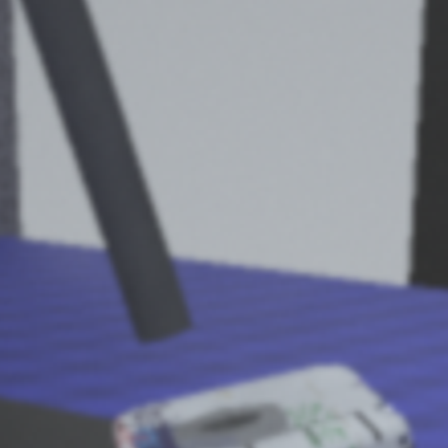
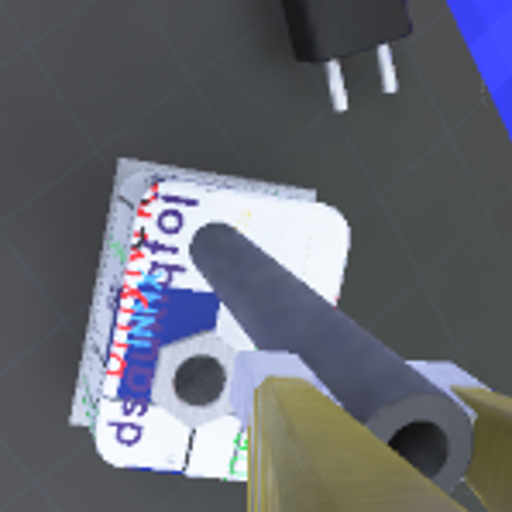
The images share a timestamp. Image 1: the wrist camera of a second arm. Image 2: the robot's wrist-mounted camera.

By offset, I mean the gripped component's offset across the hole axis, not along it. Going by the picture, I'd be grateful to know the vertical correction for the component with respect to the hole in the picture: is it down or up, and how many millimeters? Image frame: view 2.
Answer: Down, 36 mm
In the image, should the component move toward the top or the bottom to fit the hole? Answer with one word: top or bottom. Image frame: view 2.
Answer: bottom
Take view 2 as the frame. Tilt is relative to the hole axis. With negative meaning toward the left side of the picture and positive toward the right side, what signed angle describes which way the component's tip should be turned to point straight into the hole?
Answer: -5°
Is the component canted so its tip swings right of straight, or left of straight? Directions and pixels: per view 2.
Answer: Right
